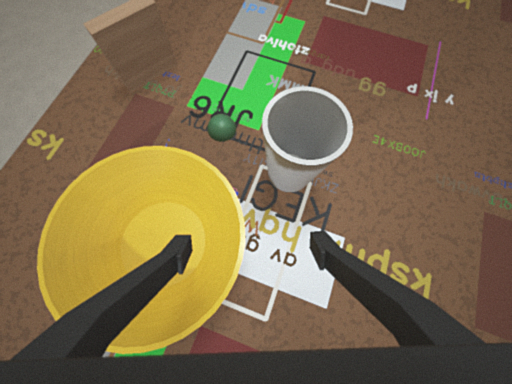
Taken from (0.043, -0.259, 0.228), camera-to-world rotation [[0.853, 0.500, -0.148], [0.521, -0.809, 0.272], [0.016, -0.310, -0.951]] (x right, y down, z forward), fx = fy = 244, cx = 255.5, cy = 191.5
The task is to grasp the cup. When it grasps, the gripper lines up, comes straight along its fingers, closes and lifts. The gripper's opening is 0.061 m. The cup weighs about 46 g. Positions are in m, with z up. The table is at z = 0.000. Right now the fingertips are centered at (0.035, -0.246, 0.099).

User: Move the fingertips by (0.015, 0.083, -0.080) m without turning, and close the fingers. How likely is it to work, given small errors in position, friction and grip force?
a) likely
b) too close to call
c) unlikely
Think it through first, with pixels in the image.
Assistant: Open fingertips: (279, 182) and (345, 180)
Their height above the table: 0.019 m
Way in: a finger hits the cup at (281, 180).
Answer: c
